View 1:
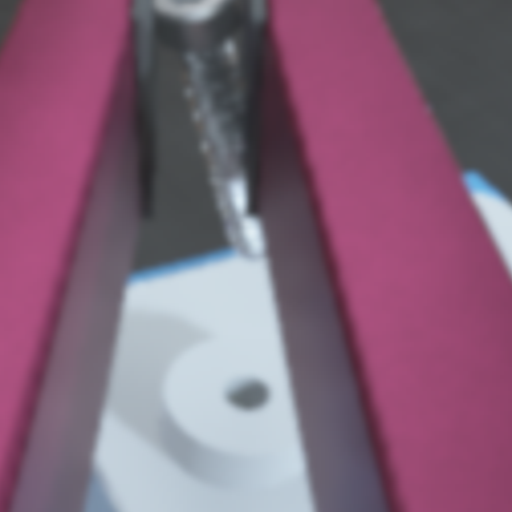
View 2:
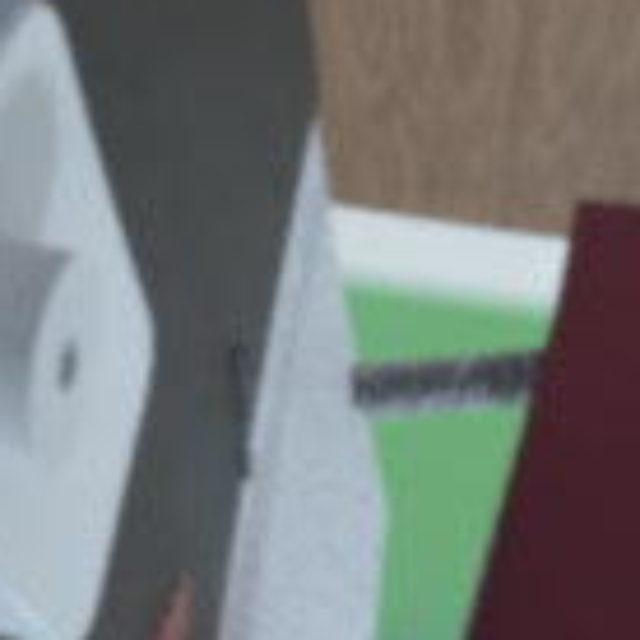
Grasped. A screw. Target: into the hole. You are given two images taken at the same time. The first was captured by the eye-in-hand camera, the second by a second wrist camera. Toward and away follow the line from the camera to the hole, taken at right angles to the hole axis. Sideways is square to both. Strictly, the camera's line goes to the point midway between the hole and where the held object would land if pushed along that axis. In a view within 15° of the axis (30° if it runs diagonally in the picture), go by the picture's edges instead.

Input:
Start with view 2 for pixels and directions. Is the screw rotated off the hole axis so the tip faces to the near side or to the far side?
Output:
Far side
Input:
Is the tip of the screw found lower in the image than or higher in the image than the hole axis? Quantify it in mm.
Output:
2 mm higher
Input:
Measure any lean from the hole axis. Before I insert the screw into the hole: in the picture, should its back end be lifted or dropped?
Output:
Dropped
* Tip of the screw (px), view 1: [257, 244]
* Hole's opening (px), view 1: [247, 393]
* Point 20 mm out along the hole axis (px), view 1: [270, 281]
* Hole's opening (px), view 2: [69, 362]
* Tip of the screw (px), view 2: [356, 391]
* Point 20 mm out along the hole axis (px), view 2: [301, 410]
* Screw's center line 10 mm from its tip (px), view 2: [476, 381]
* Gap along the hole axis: 24 mm
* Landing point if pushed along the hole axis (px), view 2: [72, 335]
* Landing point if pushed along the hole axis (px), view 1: [230, 383]
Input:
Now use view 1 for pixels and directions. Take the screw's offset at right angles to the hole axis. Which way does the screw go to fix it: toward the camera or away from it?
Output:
Toward the camera, 1 mm.
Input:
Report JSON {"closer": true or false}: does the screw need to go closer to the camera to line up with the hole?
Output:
{"closer": true}
